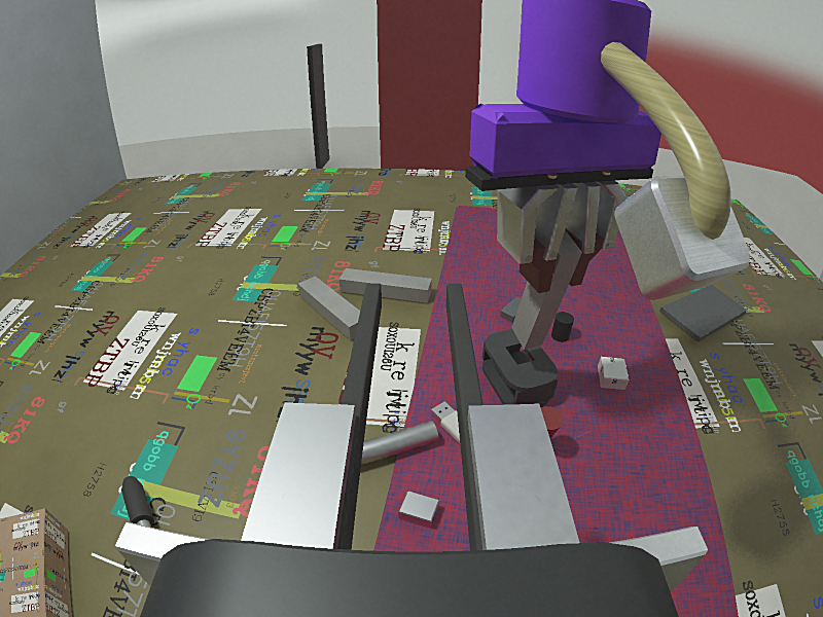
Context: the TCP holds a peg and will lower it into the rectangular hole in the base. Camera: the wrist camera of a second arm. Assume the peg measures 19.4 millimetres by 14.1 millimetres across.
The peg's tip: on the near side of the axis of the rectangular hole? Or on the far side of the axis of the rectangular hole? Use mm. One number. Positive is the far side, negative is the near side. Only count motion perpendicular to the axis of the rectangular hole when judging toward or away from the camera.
-7.7

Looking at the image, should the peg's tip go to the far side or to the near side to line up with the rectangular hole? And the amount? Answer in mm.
Far side, 7.7 mm

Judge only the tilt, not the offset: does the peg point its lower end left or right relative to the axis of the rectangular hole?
Left

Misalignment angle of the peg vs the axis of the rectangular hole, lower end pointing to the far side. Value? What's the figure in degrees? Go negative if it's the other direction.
+11

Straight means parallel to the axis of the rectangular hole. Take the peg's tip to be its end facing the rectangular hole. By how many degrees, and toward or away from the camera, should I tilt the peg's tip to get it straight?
11 degrees, toward the camera.

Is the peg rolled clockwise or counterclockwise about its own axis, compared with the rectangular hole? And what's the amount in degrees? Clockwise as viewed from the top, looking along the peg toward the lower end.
0°

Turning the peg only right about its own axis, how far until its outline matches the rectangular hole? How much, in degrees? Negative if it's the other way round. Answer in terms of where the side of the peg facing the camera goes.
0
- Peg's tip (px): (526, 336)
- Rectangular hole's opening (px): (520, 353)
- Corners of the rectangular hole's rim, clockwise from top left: (505, 347), (522, 342), (535, 360), (517, 364)
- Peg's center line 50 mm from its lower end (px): (546, 285)
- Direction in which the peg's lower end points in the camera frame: [-0.06, 0.66, 0.75]
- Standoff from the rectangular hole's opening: 23.4 mm
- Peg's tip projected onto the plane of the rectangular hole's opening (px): (521, 361)
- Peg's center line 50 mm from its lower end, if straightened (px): (538, 273)
